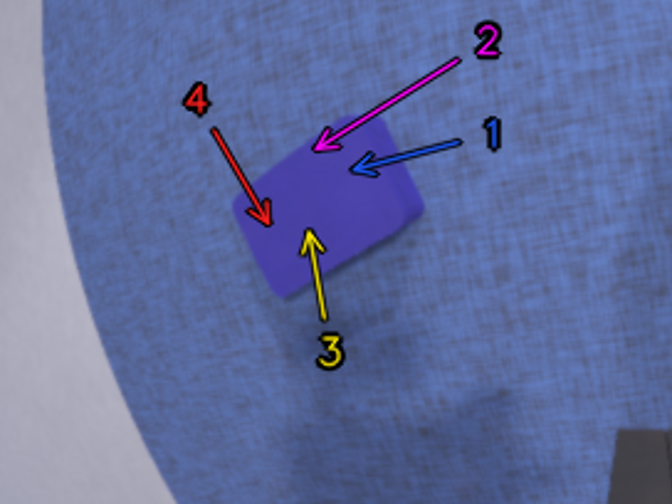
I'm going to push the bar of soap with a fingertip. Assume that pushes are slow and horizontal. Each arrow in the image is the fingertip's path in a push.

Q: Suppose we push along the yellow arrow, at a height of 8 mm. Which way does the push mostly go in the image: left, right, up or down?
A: up

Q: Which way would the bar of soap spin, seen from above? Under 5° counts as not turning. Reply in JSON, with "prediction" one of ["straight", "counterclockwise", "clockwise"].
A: {"prediction": "clockwise"}
